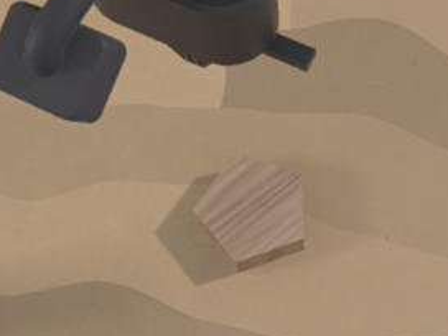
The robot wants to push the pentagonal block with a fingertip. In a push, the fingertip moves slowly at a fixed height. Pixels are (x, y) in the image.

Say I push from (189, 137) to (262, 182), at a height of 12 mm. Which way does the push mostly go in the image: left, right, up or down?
right

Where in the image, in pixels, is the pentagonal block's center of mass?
(254, 212)

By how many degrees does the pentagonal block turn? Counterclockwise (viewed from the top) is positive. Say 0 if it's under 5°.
-29
